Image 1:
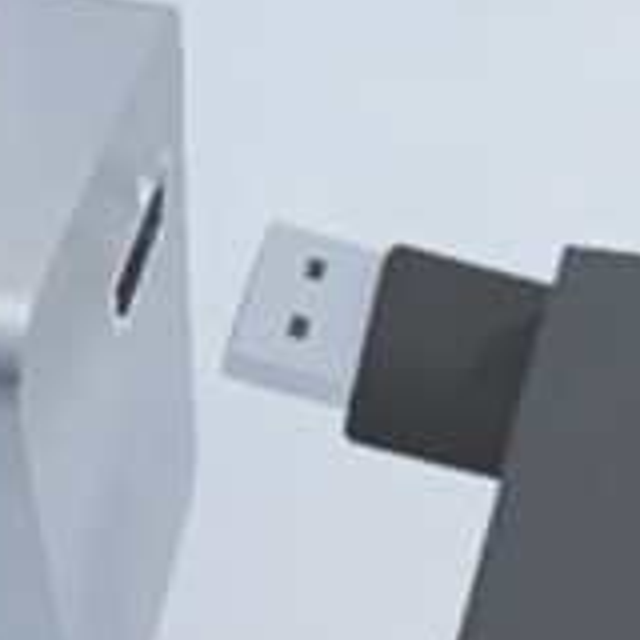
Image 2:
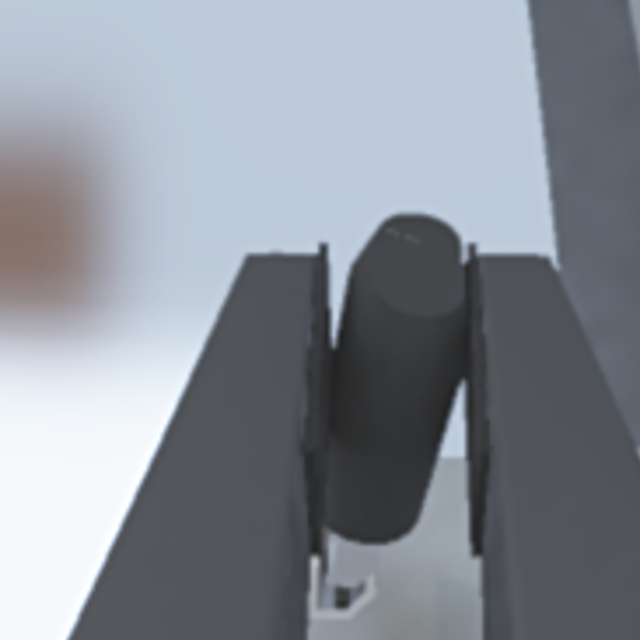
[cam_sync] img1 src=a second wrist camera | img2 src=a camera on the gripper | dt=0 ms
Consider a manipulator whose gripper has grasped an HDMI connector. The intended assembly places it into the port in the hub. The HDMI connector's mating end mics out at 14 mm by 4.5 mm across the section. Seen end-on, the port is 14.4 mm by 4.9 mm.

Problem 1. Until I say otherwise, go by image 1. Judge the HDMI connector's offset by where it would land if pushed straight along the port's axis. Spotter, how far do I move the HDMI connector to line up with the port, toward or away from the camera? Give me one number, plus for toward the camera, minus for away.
-1.0 mm
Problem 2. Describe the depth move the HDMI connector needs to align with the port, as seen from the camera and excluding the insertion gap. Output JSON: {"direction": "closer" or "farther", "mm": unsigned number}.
{"direction": "farther", "mm": 1.0}
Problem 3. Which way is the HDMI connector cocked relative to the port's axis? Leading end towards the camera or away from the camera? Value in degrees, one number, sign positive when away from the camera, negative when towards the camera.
-5.3
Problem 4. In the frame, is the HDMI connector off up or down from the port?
down
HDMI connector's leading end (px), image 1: (243, 303)
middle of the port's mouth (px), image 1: (141, 246)
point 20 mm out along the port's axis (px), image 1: (415, 287)
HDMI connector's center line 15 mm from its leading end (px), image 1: (447, 360)
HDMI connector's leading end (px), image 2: (353, 529)
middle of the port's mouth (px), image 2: (341, 553)
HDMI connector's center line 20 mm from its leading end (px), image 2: (385, 401)
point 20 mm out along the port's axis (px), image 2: (335, 431)
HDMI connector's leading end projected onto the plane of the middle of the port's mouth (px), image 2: (354, 575)
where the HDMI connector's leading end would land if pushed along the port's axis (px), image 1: (133, 284)
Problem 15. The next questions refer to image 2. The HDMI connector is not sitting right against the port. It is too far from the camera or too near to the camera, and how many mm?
Too near to the camera, by 2.8 mm.
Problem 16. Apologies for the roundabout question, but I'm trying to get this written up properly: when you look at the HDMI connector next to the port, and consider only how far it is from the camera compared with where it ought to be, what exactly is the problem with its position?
It's too close to the camera
